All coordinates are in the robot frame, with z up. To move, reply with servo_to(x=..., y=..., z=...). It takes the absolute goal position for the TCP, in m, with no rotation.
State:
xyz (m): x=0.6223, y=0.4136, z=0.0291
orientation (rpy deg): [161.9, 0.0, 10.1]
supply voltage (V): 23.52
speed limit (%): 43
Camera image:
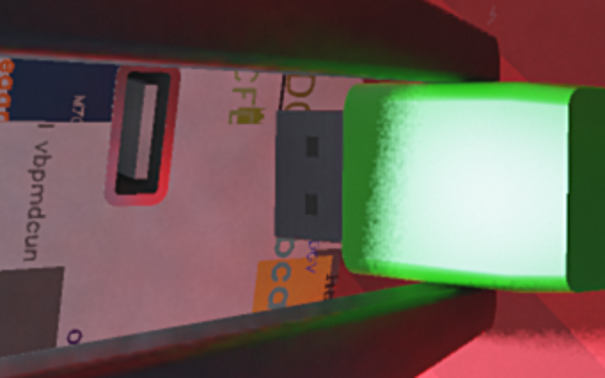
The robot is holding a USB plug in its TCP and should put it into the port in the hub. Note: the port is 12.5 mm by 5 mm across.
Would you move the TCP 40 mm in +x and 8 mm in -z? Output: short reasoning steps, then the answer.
Now at x=0.6223, y=0.4136, z=0.0291
Move by x=0.0400, y=0.0000, z=-0.0080
x: 0.6223 + 0.0400 = 0.6623
y: 0.4136 + 0.0000 = 0.4136
z: 0.0291 - 0.0080 = 0.0211
Final answer: servo_to(x=0.6623, y=0.4136, z=0.0211)
